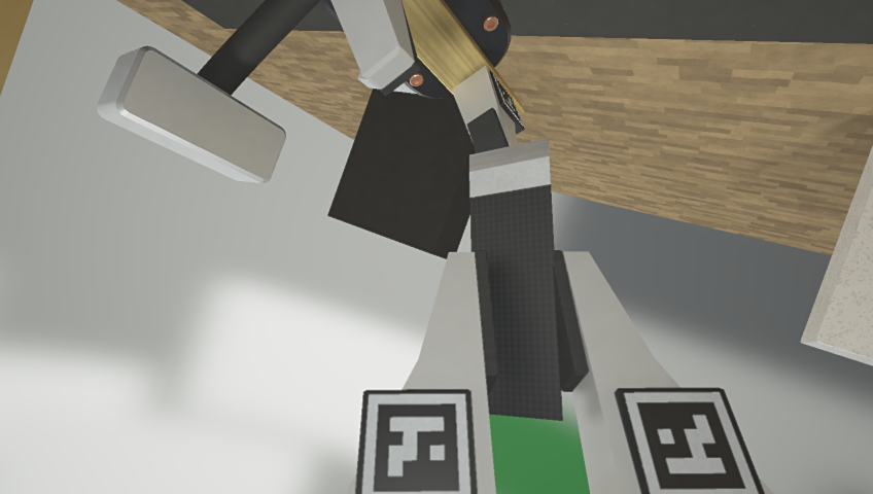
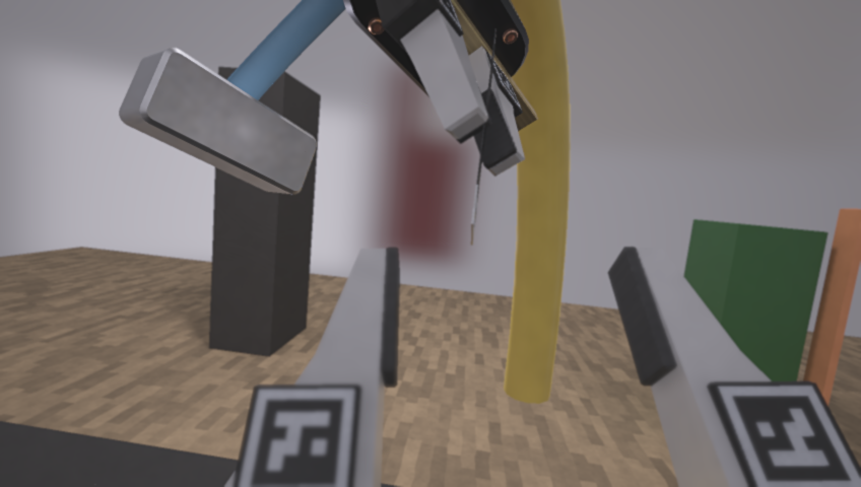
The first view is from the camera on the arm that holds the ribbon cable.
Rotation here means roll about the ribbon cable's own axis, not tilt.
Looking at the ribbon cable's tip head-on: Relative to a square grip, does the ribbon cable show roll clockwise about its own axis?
Yes

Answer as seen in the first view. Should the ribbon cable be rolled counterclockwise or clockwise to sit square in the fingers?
Clockwise
